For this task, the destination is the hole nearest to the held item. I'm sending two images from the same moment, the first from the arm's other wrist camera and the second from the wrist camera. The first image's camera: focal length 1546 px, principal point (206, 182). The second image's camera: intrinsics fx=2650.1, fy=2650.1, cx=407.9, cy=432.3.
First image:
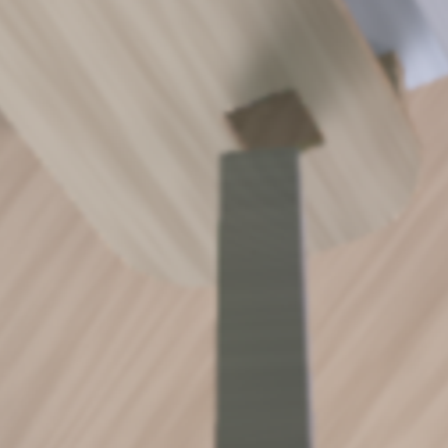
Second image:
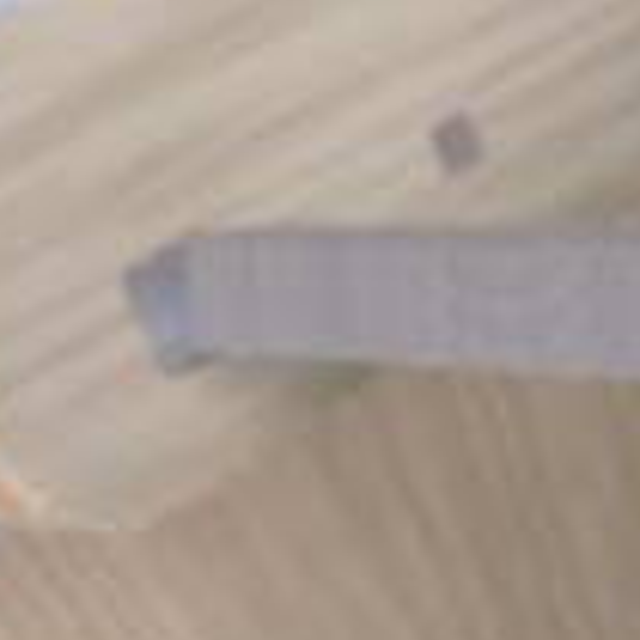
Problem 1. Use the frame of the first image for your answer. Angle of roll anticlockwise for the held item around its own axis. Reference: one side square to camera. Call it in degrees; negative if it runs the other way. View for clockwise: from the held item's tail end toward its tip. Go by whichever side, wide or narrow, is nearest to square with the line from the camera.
4

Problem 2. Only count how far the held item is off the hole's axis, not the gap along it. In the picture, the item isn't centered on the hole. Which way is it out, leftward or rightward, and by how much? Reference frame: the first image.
Leftward, 1.2 mm

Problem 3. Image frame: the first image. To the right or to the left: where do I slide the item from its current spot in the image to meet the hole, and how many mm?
To the right, 1.2 mm

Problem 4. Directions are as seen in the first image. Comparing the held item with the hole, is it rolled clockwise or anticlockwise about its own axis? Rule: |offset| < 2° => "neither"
clockwise
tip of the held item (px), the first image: (262, 180)
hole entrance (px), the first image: (273, 129)
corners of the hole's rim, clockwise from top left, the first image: (219, 116), (292, 87), (327, 143), (255, 170)
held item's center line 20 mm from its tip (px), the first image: (264, 320)
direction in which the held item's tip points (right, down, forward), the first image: [0.02, -0.65, 0.76]
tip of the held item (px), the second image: (236, 286)
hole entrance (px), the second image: (191, 302)
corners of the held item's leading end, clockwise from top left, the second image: (182, 233), (280, 222), (289, 337), (192, 350)
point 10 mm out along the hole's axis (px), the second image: (263, 303)
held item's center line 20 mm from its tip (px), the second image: (404, 291)
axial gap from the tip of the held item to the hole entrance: 7.3 mm
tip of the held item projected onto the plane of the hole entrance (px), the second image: (184, 285)
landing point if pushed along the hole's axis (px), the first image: (262, 133)

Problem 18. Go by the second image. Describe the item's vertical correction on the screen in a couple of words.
Move it down
